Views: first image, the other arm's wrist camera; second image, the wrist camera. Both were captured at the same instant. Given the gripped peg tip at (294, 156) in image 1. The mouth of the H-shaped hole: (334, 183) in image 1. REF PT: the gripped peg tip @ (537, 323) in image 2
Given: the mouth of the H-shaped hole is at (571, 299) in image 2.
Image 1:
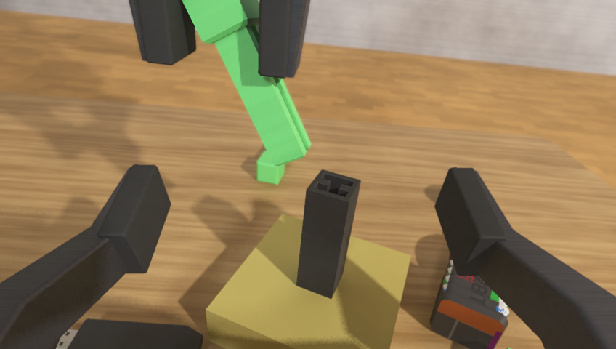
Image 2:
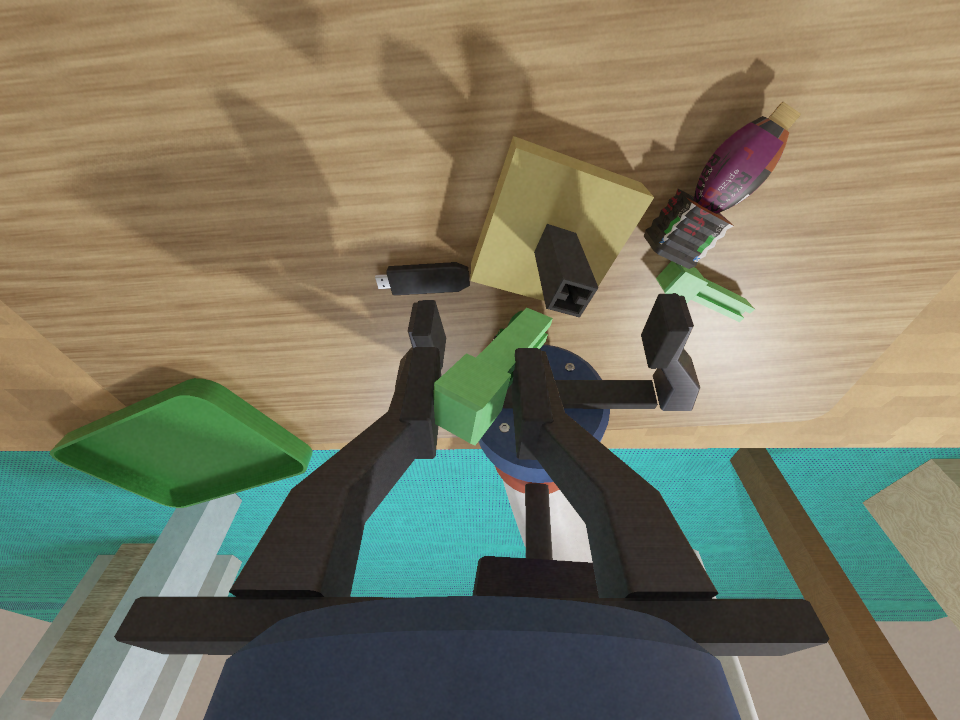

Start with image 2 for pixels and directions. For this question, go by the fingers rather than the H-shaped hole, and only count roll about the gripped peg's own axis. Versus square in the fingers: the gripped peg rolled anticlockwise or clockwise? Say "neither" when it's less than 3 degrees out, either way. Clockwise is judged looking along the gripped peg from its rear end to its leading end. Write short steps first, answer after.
Across its leading end, its midline runs from (526, 319) to (548, 328)
Square in the fingers, that would run from (525, 320) to (548, 326)
So it's rolled about 9° clockwise
=> clockwise
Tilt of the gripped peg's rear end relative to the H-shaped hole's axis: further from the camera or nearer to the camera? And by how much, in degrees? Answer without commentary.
nearer, 19 degrees
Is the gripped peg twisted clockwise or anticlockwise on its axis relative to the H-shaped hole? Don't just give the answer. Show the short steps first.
Across its leading end, its midline runs from (526, 319) to (548, 328)
Matched to the H-shaped hole, that would run from (526, 317) to (547, 330)
So it's rolled about 11° anticlockwise
=> anticlockwise
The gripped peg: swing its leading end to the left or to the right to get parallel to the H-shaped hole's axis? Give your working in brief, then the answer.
Leading end at (537, 323)
50 mm back along its center line: (460, 408)
If it were straight, that would be at (558, 449)
The difference has a component of 82.4 px to the left
At about 3.96 px/mm, that's 82.4 / 3.96 = 20.8 mm
Its rear end leans asin(20.8 / 50) = 25° that way, so its leading end points to the right
=> left
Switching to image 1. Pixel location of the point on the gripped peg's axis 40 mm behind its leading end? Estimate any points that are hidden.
(231, 20)
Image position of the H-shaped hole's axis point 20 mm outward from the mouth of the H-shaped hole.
(343, 125)
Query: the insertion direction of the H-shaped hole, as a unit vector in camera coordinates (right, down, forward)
[-0.09, 0.85, 0.52]
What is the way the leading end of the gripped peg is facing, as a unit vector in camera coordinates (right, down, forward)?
[0.40, 0.86, 0.31]
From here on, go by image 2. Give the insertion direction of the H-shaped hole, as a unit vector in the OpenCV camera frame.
[0.00, -0.70, 0.72]
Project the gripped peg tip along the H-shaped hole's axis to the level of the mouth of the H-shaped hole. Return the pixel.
(534, 306)
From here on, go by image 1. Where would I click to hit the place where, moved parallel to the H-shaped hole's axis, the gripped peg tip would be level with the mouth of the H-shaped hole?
(291, 184)
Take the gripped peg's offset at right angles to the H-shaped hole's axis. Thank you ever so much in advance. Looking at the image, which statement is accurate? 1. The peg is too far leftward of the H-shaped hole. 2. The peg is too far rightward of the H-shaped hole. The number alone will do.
1
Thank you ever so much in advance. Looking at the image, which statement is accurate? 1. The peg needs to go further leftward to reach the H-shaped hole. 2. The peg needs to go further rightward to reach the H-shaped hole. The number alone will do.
2
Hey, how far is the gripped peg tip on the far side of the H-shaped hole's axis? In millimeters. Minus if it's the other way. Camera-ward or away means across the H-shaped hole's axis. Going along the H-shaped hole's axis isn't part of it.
-3.3
